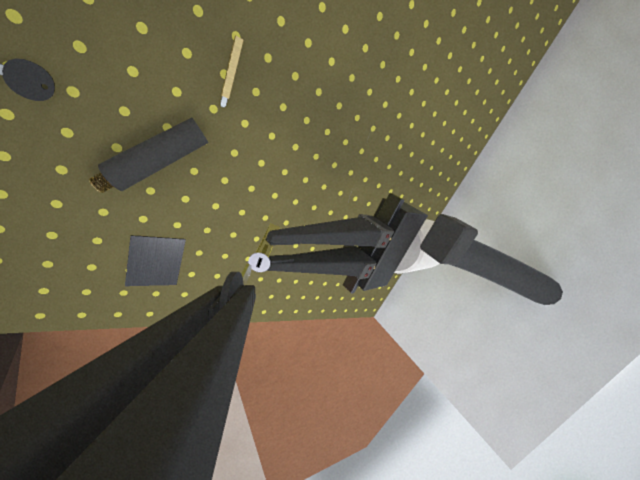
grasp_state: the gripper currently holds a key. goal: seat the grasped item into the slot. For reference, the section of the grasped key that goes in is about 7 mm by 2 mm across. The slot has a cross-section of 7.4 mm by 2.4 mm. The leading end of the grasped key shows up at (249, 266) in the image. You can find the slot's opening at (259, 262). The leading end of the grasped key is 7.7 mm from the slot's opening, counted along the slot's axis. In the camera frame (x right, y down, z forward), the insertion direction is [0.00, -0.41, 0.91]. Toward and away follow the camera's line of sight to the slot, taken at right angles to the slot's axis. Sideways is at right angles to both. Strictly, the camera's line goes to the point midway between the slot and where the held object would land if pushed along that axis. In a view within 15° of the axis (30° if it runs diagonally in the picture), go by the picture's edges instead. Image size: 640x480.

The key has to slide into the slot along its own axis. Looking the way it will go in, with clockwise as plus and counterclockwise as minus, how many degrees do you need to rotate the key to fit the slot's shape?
+19°
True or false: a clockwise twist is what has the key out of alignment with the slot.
False
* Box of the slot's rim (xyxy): [255, 257, 263, 268]
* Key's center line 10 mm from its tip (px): (245, 275)
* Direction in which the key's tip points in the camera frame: [0.00, -0.41, 0.91]
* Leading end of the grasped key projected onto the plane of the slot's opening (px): (252, 260)
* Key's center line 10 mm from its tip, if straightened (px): (245, 275)
